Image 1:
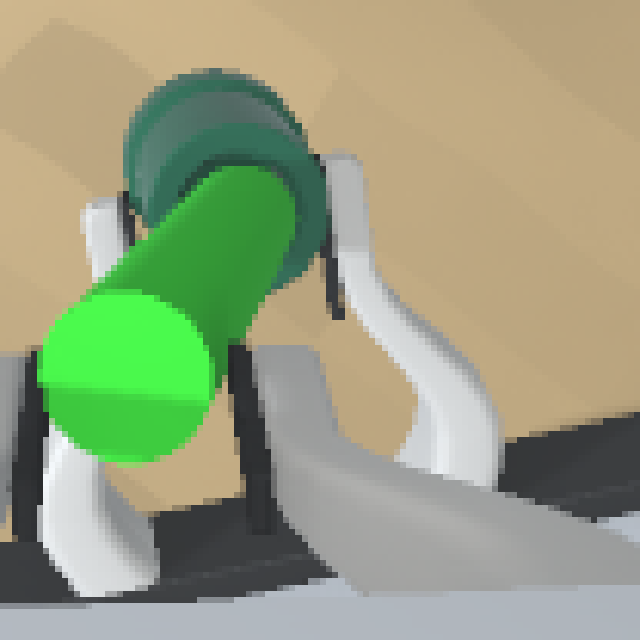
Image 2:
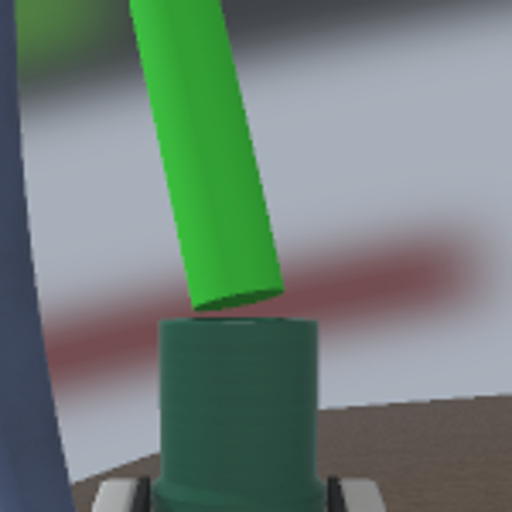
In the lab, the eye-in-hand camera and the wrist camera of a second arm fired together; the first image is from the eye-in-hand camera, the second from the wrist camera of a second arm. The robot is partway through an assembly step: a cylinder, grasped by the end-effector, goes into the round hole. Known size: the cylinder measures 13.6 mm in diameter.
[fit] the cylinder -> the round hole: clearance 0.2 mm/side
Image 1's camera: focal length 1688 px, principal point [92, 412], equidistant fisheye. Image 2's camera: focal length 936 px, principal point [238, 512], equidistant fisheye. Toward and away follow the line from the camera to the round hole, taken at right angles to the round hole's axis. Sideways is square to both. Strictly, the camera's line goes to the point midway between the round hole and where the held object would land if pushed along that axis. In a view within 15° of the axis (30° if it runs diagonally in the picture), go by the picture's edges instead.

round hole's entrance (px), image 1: [239, 213]
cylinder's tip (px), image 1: [242, 218]
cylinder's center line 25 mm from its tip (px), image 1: [219, 251]
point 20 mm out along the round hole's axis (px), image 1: [260, 256]
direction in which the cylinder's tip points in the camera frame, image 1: [0.19, -0.25, 0.95]
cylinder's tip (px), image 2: [239, 300]
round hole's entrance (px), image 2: [238, 319]
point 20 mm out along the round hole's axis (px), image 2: [238, 182]
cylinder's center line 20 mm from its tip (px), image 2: [211, 170]
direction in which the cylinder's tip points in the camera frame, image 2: [0.20, 0.98, 0.08]
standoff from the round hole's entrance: 2.7 mm
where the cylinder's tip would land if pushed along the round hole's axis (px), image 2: [239, 319]
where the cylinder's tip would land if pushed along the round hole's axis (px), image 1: [240, 213]
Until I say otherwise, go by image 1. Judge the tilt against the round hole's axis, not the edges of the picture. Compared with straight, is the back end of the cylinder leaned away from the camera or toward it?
Toward the camera
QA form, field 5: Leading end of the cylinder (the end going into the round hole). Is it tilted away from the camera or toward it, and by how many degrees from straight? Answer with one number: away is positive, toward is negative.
11.4°
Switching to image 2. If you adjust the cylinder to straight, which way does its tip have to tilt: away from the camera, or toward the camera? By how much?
Away from the camera, 8.7 degrees
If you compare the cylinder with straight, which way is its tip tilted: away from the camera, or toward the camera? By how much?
Toward the camera, 8.7 degrees
